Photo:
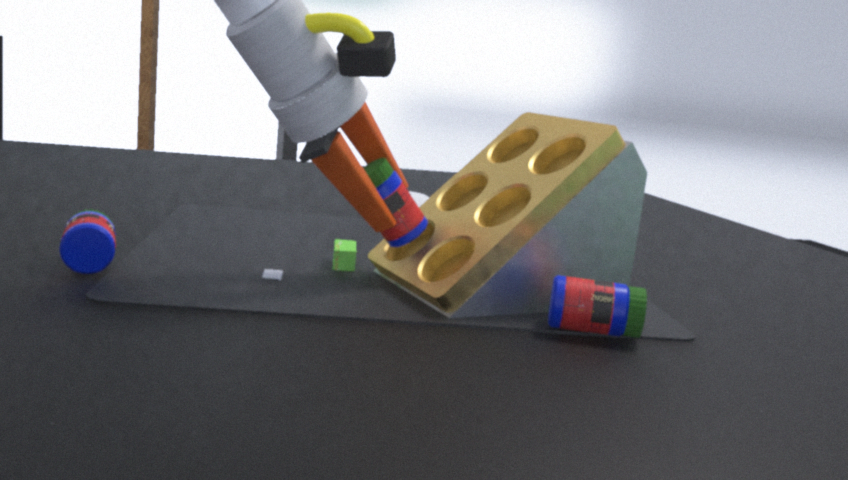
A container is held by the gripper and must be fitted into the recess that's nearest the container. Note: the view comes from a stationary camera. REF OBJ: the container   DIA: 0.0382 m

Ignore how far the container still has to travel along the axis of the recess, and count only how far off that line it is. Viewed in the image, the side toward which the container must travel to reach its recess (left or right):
Left
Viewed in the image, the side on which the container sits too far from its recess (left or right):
Right
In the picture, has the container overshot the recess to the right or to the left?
It has overshot to the right.
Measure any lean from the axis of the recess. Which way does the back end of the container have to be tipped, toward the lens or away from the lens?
Toward the lens
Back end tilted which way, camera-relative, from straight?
Away from the camera.
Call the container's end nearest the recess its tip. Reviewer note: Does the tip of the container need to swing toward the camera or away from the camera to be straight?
The tip needs to swing 9° away from the camera.
